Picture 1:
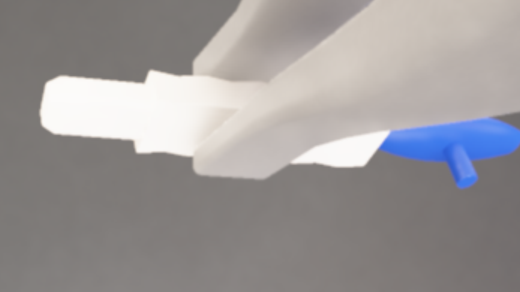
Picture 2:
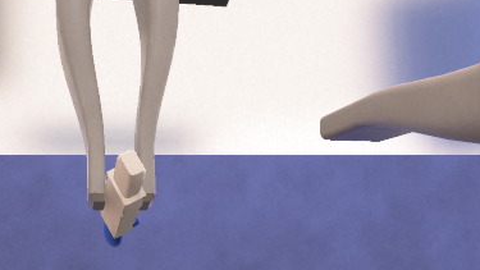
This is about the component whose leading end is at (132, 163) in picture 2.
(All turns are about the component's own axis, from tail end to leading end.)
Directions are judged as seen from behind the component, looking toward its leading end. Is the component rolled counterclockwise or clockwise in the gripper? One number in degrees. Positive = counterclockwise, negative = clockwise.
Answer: -27

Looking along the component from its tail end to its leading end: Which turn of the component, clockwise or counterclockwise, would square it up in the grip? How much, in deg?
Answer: counterclockwise, 27°

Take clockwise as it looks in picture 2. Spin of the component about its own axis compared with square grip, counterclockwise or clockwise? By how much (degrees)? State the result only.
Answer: counterclockwise, 27°

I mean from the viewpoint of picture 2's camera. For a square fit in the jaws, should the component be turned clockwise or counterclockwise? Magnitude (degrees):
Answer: clockwise, 27°
